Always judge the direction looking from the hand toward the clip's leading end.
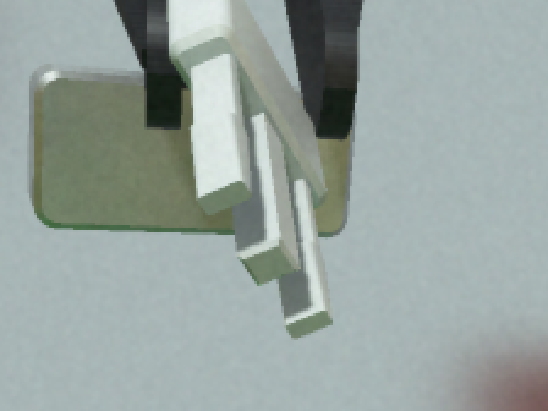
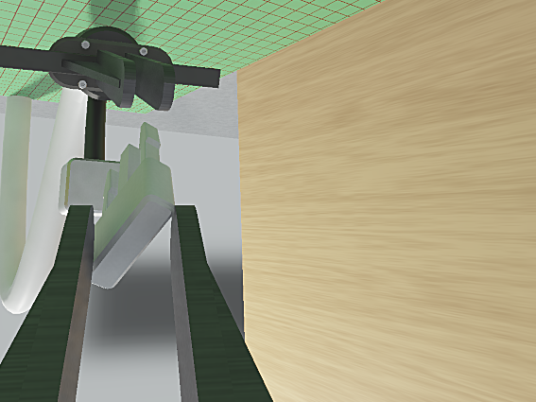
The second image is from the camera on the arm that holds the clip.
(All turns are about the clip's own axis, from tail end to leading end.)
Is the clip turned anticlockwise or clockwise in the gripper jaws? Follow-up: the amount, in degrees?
clockwise, 31°
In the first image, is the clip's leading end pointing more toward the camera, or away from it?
toward
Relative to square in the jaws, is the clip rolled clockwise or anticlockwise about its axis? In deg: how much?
clockwise, 31°
